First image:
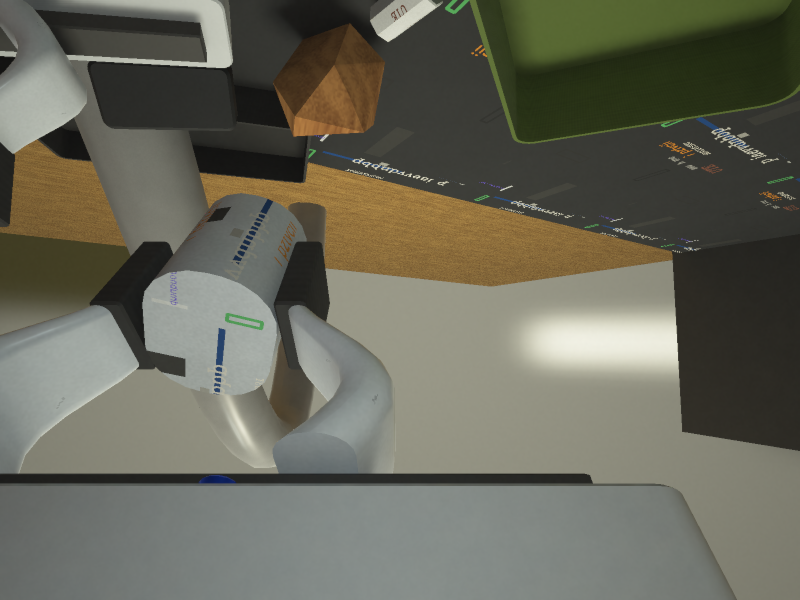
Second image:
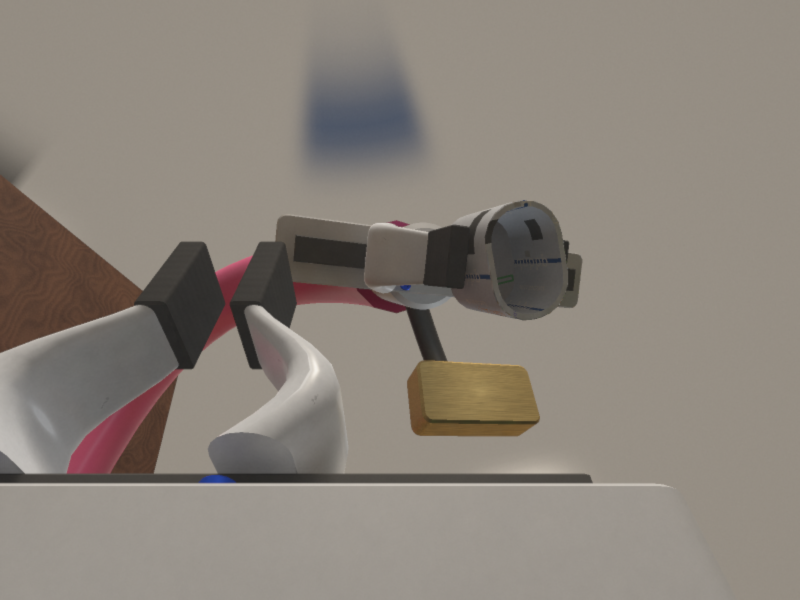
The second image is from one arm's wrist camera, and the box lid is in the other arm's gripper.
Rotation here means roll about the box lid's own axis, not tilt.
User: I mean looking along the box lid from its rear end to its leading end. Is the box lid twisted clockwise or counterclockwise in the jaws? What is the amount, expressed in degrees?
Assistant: Clockwise, 18°

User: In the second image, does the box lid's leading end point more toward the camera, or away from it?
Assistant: Toward

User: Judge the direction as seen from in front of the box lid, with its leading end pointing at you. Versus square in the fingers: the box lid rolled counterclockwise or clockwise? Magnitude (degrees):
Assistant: Counterclockwise, 18°

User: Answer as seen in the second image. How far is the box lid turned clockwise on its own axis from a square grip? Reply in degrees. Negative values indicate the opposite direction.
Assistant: -18

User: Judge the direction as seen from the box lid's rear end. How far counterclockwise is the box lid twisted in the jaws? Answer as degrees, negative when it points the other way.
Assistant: -18
